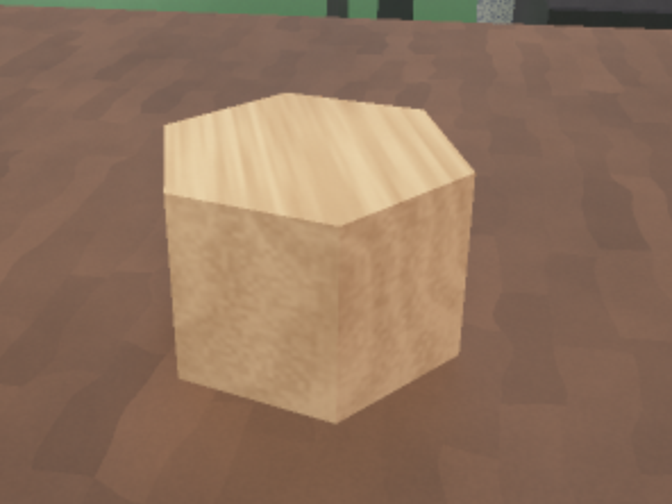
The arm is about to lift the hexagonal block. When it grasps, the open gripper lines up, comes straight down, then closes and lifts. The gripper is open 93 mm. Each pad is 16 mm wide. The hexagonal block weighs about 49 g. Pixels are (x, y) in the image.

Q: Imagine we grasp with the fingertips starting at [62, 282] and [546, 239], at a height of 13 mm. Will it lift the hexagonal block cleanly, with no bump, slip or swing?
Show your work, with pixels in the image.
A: Way in: clear.
The fingers overlap it by 23 mm from their tips.
Width at the pads: 50 mm
Once gripped, the pads press on it head-on.
Weight: about 49 g
Center of mass: [307, 236], 0 mm horizontally from the middle of where it's gripped
The pads can hold that.
Answer: Yes
